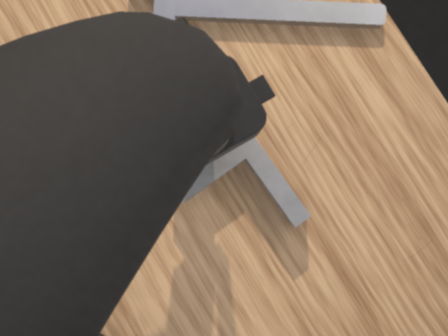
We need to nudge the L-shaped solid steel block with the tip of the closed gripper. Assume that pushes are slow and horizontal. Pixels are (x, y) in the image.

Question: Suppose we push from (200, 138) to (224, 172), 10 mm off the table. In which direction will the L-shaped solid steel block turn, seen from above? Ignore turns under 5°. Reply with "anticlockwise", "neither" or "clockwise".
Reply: anticlockwise
